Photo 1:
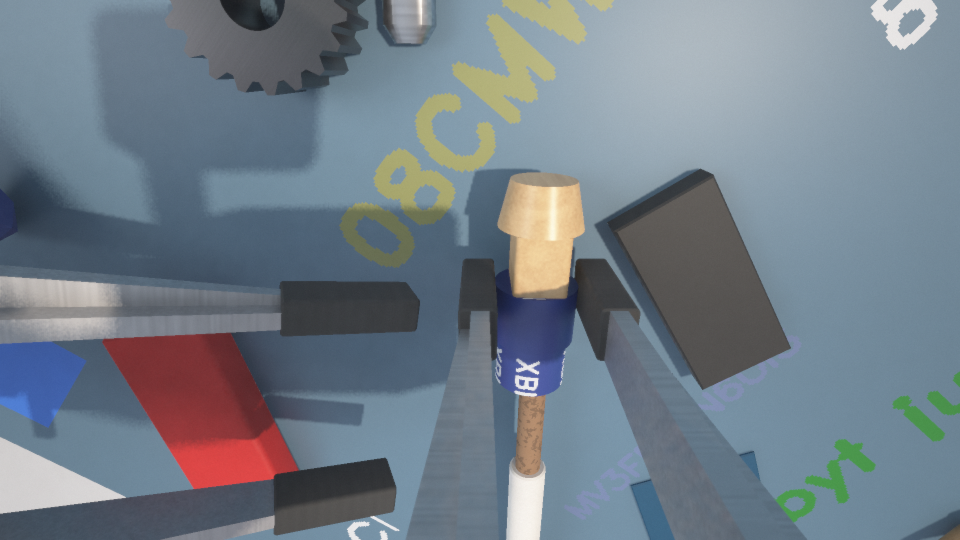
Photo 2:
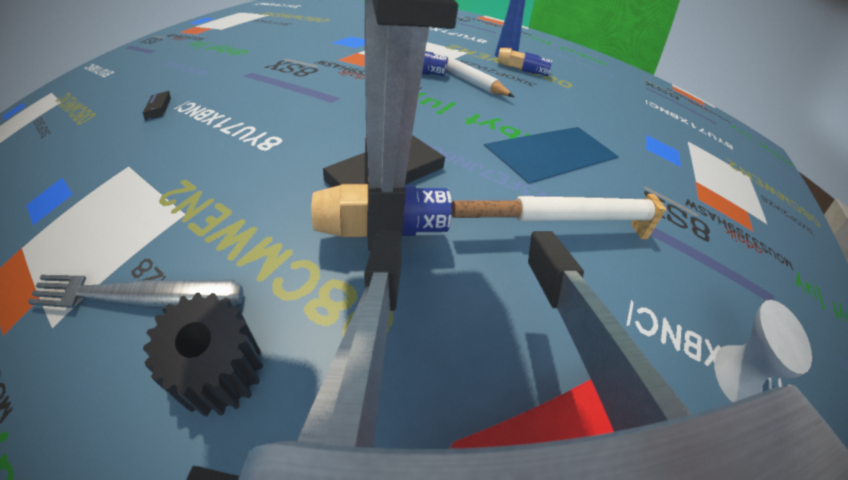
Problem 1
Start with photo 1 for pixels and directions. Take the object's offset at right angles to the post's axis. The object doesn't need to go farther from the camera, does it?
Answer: Yes, it does.

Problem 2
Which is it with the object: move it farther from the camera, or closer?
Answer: Move it farther from the camera, 1 mm.

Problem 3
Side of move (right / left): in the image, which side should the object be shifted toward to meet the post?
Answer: Right
